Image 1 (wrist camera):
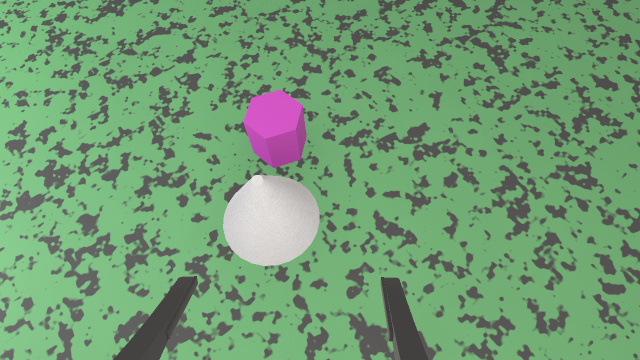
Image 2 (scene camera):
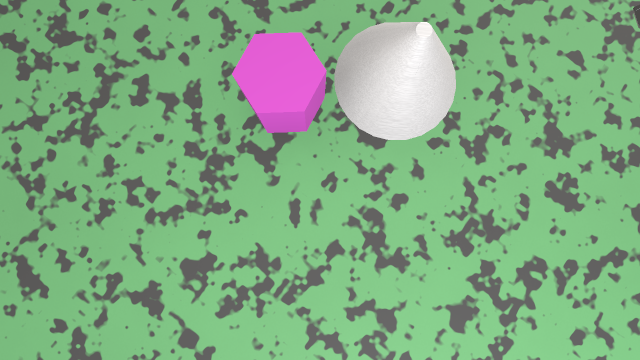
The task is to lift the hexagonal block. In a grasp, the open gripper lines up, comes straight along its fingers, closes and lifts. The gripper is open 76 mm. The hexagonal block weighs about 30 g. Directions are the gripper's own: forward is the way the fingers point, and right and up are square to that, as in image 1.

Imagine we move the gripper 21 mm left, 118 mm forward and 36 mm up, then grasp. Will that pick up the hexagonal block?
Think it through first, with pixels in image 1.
Open fingertips: [215, 124] and [332, 123]
Their height above the table: 23 mm
Way in: clear.
The fingers overlap it by 22 mm from their tips.
Width at the pads: 34 mm
Once gripped, the pads press on it about 5° from head-on.
Weight: about 30 g
Center of mass: [276, 129]
The pads can hold that.
Answer: Yes

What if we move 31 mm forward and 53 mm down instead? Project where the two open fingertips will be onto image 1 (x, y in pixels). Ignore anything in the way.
[228, 328] and [372, 330]

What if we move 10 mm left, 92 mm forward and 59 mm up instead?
[216, 97] and [350, 95]

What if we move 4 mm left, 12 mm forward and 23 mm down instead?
[203, 306] and [367, 307]

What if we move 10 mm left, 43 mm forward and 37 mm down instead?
[213, 290] and [352, 290]

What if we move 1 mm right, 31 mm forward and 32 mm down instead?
[225, 296] and [373, 297]

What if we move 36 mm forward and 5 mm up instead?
[219, 227] and [374, 227]
